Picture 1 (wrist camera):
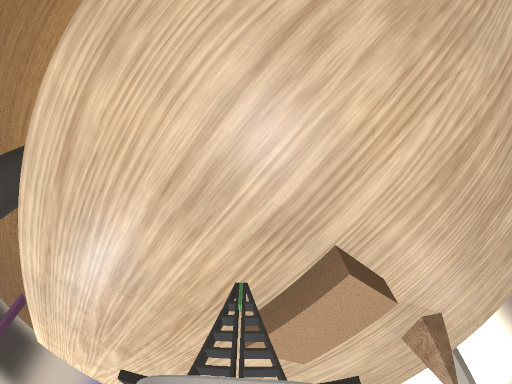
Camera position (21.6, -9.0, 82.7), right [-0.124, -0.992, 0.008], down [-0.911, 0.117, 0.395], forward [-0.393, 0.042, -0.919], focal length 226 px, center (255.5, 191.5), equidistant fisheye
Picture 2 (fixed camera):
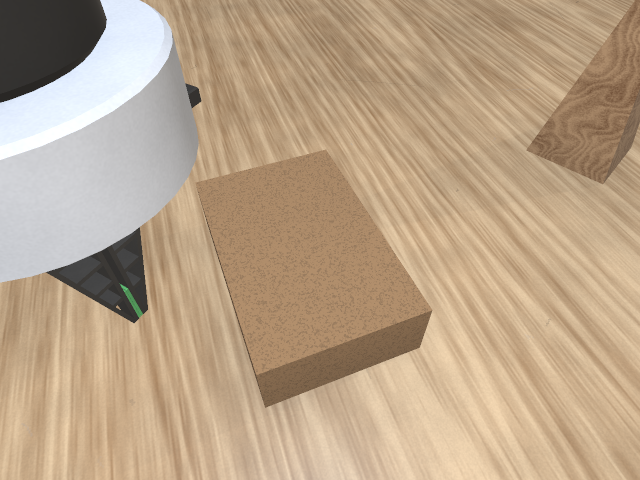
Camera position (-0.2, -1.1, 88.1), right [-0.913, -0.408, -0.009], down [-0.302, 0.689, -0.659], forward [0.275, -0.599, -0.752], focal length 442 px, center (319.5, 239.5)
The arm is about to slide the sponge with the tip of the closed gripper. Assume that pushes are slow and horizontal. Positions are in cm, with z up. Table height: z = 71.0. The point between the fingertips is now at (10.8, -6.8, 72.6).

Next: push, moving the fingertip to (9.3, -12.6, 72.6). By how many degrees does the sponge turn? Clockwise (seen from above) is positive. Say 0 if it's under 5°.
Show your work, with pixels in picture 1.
The push goes from (241, 286) to (329, 289).
In picture 1, it goes mostly right.
The center of mass is at (318, 317).
The push's line passes above the center of mass.
Pushing right, above the center of mass, turns it clockwise.
Answer: 19

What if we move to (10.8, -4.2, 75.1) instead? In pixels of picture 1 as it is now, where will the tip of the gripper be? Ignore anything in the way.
(195, 318)

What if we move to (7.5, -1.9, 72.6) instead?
(187, 315)

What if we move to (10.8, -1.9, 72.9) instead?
(170, 291)
